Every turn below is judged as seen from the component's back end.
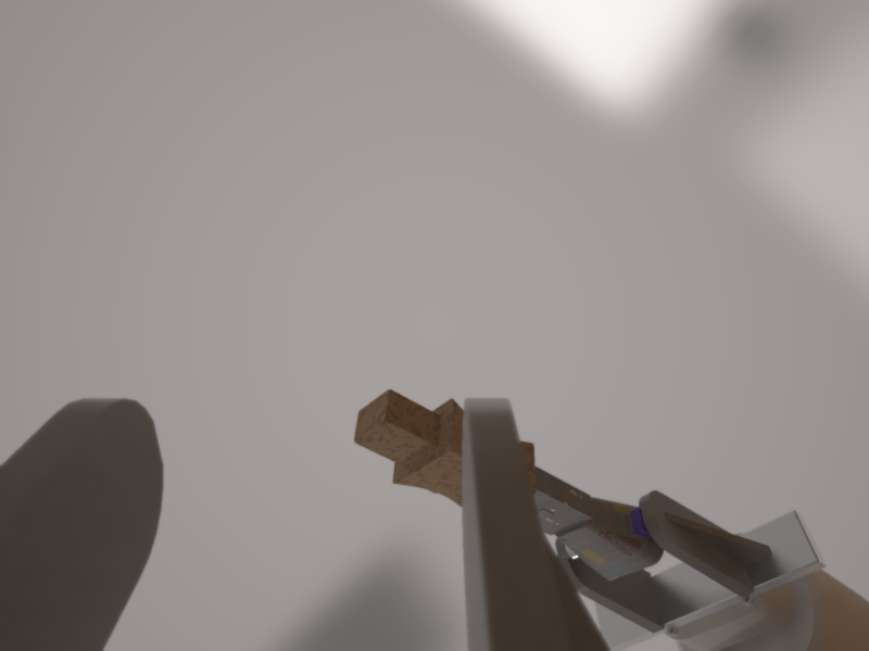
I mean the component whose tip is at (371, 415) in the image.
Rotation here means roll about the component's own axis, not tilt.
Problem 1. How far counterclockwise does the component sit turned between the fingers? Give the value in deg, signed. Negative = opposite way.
7
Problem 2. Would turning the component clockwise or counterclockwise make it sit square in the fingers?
Clockwise
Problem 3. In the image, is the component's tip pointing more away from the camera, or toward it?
Toward
